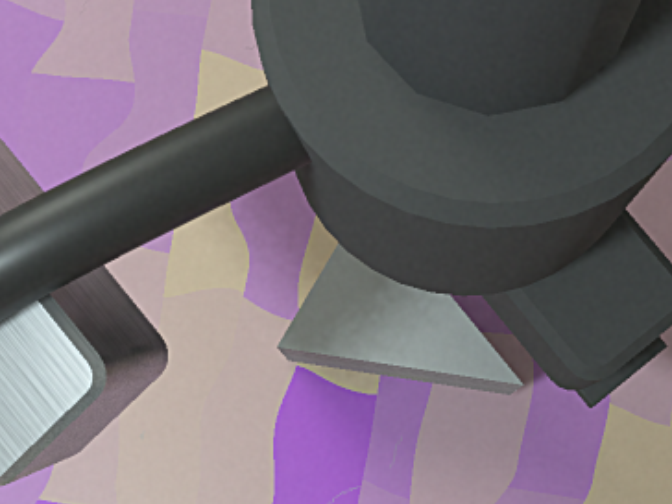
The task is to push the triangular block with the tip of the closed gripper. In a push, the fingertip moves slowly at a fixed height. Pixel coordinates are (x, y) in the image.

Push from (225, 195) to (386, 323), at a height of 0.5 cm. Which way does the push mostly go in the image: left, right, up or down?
right

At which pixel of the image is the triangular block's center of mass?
(389, 317)

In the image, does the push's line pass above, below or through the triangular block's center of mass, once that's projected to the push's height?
Through it

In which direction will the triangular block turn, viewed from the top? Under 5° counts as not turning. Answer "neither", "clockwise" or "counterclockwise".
neither
